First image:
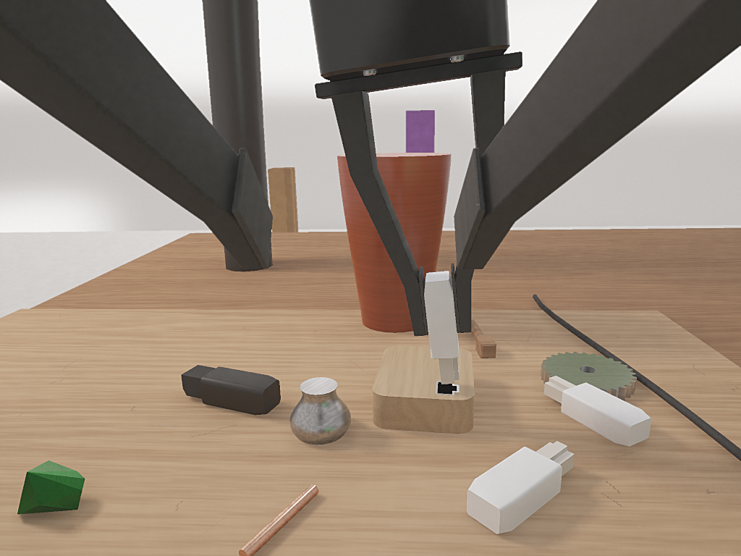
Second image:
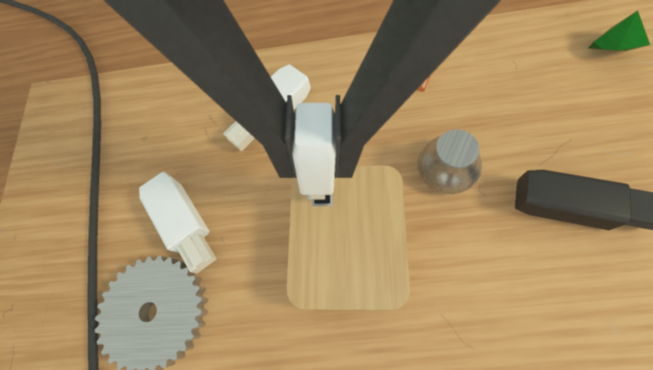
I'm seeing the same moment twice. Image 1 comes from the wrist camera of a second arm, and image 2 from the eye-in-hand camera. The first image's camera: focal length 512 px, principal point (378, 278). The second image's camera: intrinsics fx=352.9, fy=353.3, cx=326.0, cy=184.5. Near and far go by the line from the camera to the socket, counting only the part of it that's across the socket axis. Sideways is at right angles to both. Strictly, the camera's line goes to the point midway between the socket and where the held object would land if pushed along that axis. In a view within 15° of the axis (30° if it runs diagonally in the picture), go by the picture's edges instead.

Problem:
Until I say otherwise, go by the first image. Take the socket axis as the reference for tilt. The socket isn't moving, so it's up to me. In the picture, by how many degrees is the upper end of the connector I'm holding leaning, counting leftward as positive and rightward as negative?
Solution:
7°

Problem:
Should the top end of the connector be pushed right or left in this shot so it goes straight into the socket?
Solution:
Right.

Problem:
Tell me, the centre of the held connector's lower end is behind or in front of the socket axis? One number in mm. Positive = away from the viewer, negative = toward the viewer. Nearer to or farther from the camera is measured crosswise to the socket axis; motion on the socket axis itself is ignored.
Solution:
0.0

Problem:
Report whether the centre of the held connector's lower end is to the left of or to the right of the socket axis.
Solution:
right

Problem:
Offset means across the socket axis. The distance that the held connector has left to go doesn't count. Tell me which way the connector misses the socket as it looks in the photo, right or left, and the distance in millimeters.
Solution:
Right, 1.5 millimeters
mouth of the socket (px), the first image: (445, 387)
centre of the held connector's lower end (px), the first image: (448, 378)
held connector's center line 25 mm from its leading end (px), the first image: (443, 332)
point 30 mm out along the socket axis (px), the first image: (446, 331)
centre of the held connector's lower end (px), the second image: (317, 187)
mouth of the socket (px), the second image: (322, 191)
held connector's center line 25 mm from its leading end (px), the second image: (316, 163)
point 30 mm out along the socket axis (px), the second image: (312, 165)
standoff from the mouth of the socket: 5.3 mm
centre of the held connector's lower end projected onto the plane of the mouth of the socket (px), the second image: (319, 191)
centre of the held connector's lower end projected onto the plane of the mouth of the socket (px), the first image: (447, 388)

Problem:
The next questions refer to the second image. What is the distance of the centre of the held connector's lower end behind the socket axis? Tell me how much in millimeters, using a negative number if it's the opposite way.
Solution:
+0.5
